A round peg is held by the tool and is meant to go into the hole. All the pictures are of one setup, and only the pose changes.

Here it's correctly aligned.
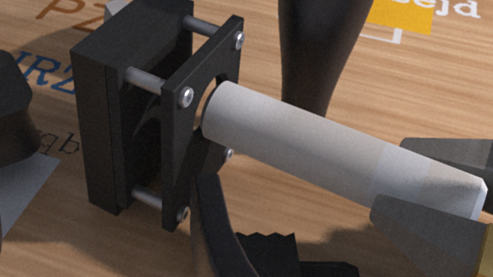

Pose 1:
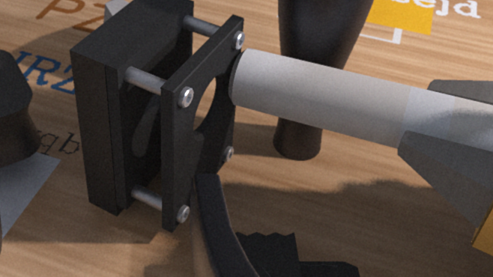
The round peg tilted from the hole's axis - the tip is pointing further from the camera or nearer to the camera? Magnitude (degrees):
Nearer, 4 deg
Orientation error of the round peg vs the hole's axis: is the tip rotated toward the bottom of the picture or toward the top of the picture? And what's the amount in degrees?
Down, 7 deg
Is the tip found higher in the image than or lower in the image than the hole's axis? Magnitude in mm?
Higher, 13.4 mm
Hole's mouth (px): [211, 107]
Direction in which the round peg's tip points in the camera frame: [-0.92, -0.24, 0.32]

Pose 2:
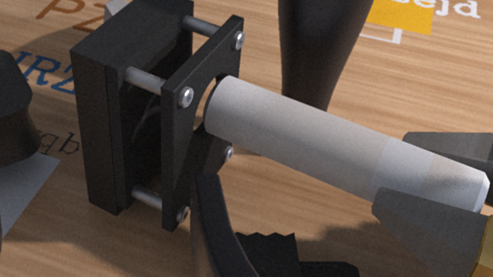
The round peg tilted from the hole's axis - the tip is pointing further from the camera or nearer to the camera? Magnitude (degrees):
0 deg
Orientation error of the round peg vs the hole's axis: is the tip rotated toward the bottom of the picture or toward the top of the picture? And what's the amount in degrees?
0 deg
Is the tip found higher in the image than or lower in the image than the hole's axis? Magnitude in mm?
Higher, 1.9 mm
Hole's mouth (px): [211, 107]
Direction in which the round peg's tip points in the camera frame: [-0.86, -0.34, 0.38]

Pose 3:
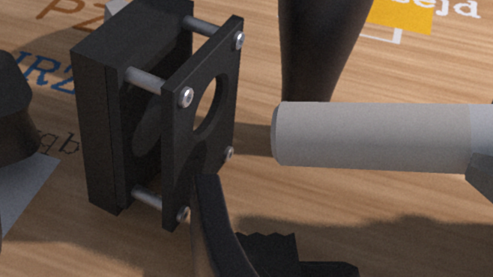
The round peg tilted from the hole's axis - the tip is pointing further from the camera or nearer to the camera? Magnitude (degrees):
Nearer, 1 deg
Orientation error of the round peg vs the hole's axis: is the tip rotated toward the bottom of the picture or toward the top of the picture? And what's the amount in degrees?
Down, 20 deg
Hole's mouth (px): [211, 107]
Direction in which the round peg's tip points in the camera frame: [-0.94, 0.00, 0.33]

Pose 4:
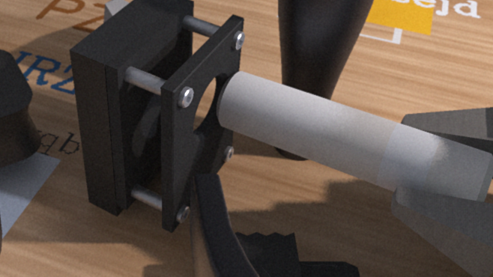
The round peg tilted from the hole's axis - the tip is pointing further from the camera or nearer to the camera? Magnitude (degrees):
Further, 3 deg
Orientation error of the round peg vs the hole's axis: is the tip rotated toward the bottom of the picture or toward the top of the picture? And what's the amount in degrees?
Down, 2 deg
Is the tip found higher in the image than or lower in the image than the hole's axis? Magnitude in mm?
Higher, 5.2 mm
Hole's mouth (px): [211, 107]
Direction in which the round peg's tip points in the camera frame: [-0.86, -0.30, 0.42]
